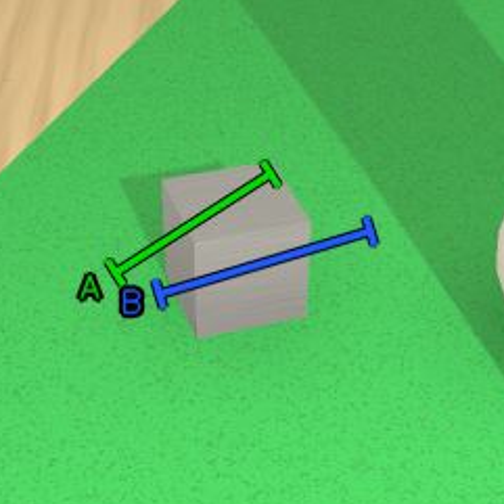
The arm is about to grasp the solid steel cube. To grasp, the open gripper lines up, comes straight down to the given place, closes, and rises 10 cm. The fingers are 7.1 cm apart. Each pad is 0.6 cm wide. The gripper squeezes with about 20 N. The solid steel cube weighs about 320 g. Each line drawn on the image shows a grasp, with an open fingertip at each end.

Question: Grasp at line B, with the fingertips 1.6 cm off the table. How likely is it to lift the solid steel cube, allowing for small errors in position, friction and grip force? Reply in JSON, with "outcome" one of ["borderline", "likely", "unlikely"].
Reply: {"outcome": "likely"}
